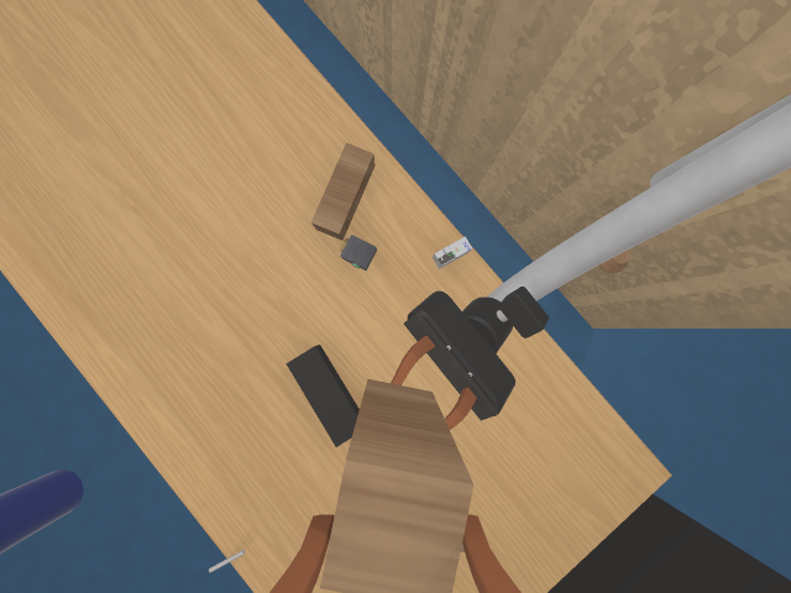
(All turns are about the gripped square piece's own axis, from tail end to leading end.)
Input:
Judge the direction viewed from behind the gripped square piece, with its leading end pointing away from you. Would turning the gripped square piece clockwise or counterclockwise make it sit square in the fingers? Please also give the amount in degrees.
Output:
counterclockwise, 11.4°

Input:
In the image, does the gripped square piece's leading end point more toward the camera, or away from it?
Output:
away

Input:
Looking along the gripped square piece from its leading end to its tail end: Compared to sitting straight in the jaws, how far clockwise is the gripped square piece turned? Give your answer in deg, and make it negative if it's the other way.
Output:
-11.4

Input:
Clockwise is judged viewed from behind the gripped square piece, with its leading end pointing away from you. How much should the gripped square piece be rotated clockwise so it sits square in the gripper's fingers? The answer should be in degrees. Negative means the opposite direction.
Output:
-11.4
